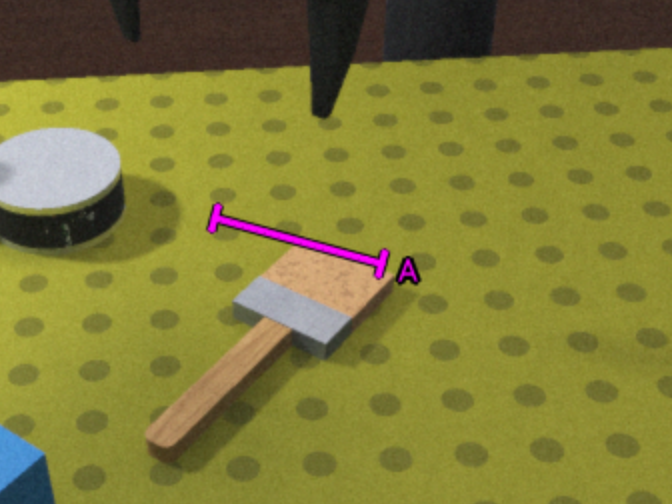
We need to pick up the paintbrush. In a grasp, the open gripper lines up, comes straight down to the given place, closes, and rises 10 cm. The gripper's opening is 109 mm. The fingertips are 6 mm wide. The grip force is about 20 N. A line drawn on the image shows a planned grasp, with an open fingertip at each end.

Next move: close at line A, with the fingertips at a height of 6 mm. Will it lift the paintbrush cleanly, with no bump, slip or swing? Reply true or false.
false
